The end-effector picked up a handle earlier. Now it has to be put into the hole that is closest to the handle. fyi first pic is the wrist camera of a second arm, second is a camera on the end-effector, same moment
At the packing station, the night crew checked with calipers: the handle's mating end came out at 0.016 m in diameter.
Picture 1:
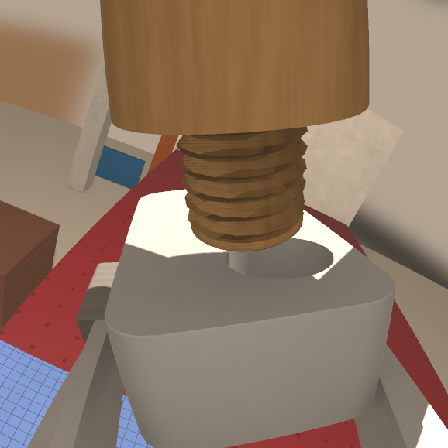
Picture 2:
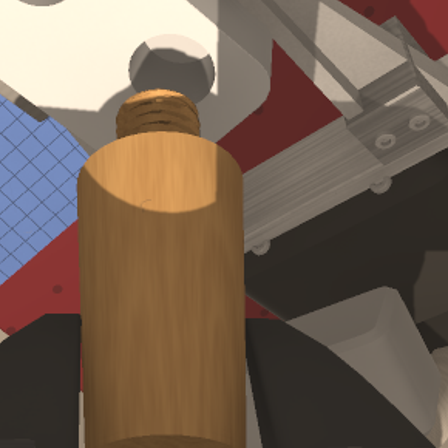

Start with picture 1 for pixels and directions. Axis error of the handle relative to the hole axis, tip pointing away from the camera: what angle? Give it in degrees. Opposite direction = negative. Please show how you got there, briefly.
If it were straight, the handle would be seen about 73° from end-on
It's seen about 59° from end-on
Its rear end leans 73 - 59 = 14° nearer to the camera, so its tip points further from the camera
Final answer: +14
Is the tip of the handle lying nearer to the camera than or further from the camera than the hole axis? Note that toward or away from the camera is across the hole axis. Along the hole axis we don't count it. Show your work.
Picture 1: tip at (246,220), hole at (279,255)
Picture 2: tip at (157,116), hole at (171,73)
Let g be the gap along the axis, d the offset away from picture 1's camera, and s the offset to the right in picture 1
s ≈ -4.6 mm
In picture 1 it looks 4.8 mm out along the axis: 0.92 g + 0.38 d + 0.02 s = 4.8
In picture 2 it looks 8.4 mm out along the axis: 0.54 g - 0.6 d - 0.6 s = 8.4
Solving: g = 6.7 mm, d = -3.4 mm
Final answer: nearer
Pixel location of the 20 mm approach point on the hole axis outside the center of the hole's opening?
(277,121)
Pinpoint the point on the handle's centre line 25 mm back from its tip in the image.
(235,31)
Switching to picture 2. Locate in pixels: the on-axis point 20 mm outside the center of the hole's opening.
(158,135)
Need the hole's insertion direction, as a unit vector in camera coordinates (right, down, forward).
[0.18, -0.70, 0.70]
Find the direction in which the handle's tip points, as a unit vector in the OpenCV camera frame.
[0.03, -0.83, 0.55]
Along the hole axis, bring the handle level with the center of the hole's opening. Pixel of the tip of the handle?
(161,96)
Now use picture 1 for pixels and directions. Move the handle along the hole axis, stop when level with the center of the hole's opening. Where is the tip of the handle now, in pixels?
(248,265)
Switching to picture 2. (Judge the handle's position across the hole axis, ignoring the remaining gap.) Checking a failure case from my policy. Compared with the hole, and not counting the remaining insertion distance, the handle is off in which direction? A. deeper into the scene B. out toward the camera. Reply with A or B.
A
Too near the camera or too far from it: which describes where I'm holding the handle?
Too far from it.
